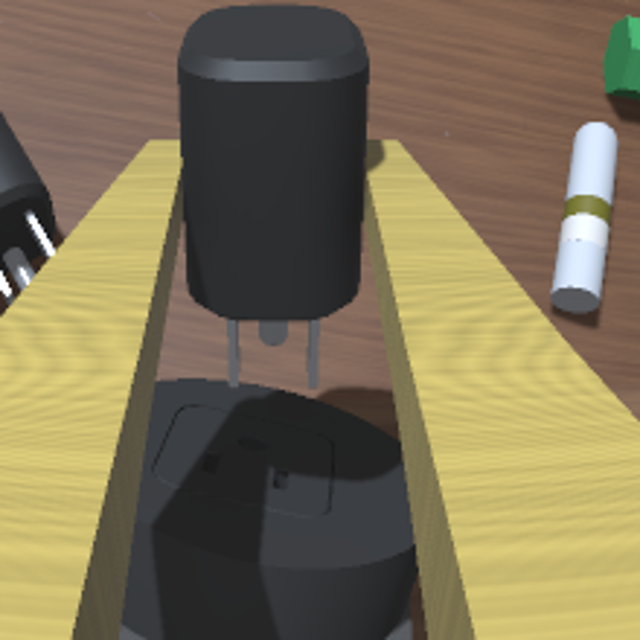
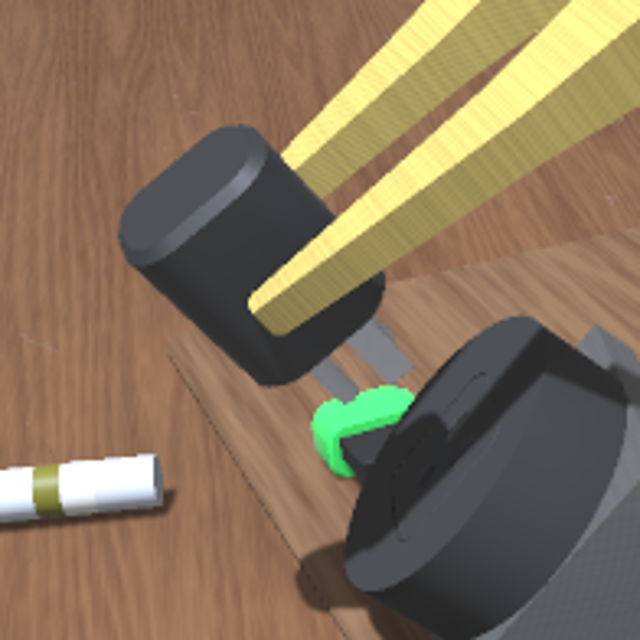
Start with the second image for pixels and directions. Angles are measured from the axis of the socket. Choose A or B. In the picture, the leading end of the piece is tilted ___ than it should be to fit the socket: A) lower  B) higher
A

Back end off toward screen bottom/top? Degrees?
Toward screen top, 10°

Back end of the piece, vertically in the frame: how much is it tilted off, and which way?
10°, up

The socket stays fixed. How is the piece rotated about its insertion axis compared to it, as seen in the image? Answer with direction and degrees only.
counterclockwise 7 degrees

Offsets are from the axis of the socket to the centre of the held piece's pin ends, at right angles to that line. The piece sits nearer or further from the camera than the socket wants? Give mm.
Nearer, 2 mm.

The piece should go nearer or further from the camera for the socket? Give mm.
Further, 2 mm.

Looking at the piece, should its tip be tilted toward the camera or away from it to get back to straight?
toward

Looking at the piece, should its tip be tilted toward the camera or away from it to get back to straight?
toward

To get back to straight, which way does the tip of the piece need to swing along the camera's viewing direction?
Toward the camera

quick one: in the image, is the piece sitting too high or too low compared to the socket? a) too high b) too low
a
